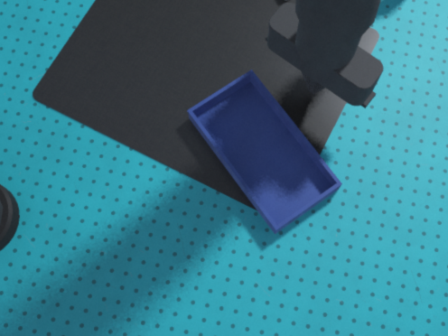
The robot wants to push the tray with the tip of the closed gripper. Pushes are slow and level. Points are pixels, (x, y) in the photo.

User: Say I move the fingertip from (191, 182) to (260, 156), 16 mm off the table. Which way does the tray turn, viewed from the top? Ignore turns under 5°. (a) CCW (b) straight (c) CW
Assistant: a
